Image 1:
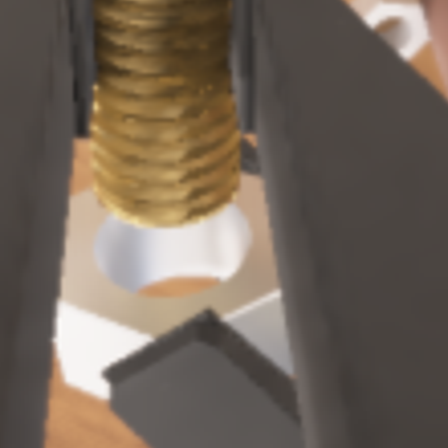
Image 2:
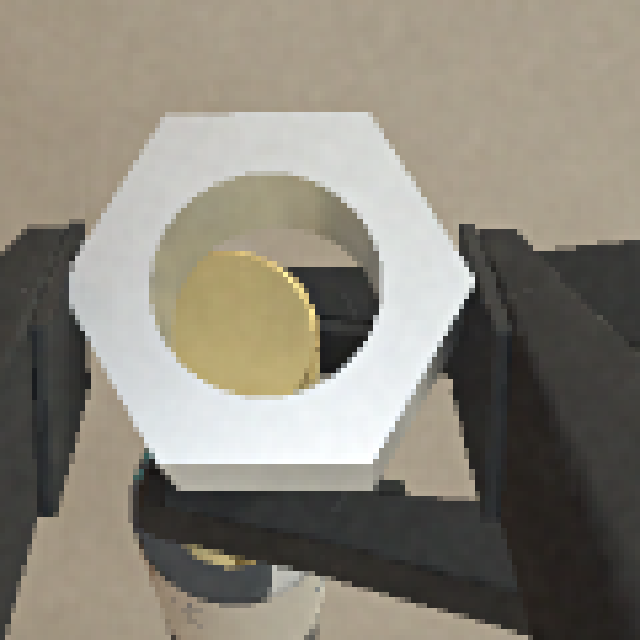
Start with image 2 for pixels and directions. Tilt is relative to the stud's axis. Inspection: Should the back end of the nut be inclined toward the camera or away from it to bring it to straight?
The back end should be inclined 5° away from the camera.
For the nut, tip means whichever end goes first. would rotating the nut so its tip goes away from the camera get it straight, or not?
no
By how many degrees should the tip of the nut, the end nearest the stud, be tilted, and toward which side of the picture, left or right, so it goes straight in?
4° to the left
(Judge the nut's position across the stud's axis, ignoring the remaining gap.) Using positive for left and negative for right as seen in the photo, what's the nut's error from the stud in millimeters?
-4.2 mm
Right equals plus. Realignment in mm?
-4.2 mm
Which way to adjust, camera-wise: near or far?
Far.
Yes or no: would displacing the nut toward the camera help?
No
